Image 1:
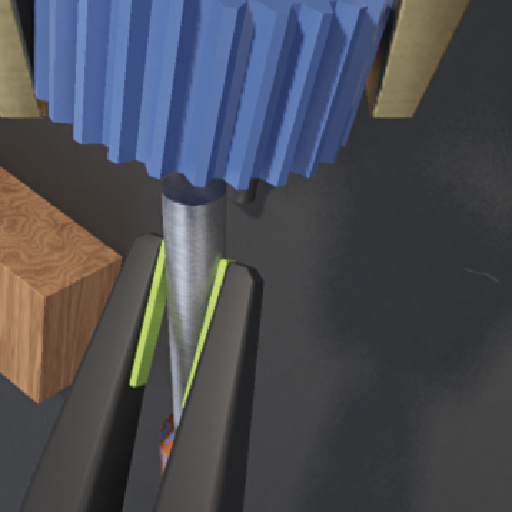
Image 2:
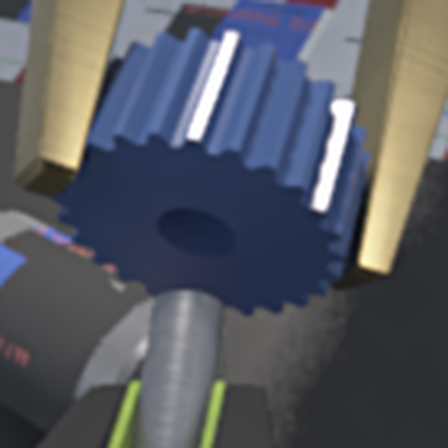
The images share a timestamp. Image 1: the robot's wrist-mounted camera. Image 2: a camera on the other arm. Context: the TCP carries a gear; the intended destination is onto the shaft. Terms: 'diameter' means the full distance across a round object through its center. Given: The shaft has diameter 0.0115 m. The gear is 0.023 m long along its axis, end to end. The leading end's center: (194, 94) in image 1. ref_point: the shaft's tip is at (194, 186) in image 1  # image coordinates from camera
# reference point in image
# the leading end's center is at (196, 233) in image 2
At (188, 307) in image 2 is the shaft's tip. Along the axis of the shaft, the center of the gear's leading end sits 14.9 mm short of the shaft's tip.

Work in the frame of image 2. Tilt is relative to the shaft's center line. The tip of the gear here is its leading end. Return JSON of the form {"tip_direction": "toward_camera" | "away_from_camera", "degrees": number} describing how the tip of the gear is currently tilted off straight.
{"tip_direction": "toward_camera", "degrees": 3}
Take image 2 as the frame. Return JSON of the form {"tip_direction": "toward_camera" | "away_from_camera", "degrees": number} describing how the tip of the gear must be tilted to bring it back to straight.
{"tip_direction": "away_from_camera", "degrees": 3}
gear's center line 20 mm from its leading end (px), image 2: (227, 146)
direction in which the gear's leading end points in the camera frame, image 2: [-0.19, 0.76, -0.62]
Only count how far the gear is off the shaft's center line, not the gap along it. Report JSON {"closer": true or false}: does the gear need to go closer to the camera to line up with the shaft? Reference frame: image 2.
{"closer": true}
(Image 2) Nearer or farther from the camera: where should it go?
nearer
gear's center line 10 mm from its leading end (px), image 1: (205, 27)
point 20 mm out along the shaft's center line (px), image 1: (191, 66)
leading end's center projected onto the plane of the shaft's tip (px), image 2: (186, 312)
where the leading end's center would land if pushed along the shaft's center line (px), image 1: (196, 181)
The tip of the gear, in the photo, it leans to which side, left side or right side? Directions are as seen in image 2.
left
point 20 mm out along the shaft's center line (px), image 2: (202, 203)
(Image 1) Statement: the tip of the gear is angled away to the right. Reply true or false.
false
